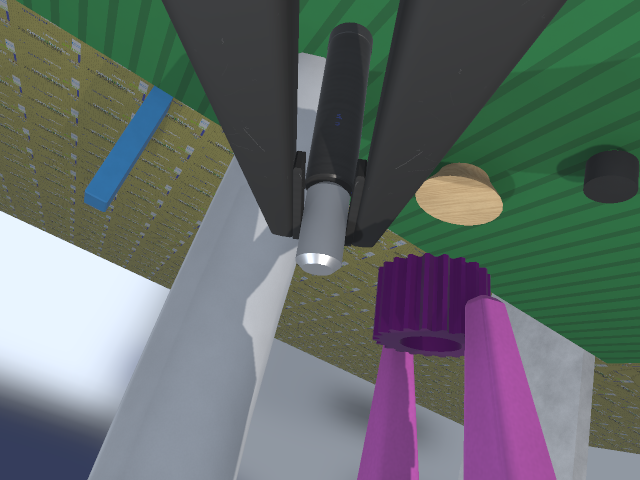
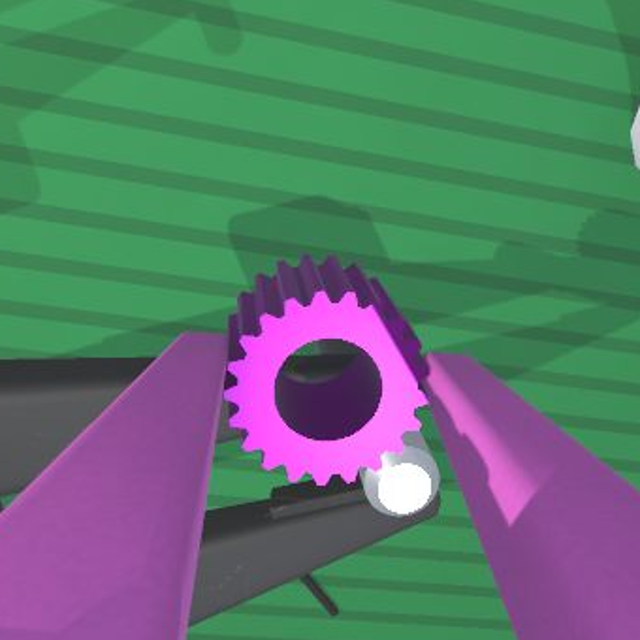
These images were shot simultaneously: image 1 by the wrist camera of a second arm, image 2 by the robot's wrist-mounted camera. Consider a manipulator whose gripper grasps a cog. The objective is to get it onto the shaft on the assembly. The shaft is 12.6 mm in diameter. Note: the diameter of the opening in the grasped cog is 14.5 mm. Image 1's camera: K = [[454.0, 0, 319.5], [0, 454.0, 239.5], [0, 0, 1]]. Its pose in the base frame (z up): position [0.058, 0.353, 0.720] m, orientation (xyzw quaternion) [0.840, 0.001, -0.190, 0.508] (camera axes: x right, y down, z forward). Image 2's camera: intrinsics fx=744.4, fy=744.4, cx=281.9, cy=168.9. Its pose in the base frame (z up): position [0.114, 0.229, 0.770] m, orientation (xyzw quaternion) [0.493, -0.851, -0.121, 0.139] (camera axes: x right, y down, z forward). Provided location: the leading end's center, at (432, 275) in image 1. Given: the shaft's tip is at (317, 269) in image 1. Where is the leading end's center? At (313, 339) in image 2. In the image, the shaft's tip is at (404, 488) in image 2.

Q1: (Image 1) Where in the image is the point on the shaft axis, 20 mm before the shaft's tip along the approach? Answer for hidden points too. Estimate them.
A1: (306, 343)
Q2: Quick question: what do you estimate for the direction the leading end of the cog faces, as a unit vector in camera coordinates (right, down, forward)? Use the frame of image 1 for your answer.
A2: [0.13, -0.90, 0.42]
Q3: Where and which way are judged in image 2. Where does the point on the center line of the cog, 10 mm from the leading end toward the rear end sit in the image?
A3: (321, 366)
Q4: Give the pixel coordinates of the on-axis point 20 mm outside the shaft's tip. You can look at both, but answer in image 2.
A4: (439, 574)
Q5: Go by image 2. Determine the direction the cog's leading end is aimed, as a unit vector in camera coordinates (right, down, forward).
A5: [-0.07, -0.16, 0.98]
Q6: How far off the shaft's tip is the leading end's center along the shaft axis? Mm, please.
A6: 0.2 mm
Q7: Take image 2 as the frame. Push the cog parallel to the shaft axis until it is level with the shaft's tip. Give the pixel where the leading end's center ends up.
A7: (313, 338)
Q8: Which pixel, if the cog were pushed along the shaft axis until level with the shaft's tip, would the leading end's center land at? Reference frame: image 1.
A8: (432, 274)
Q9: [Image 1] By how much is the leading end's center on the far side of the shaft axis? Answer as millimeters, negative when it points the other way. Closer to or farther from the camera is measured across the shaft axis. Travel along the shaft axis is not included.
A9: -4.2
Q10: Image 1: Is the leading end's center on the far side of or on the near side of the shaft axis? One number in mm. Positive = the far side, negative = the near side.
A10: -4.2
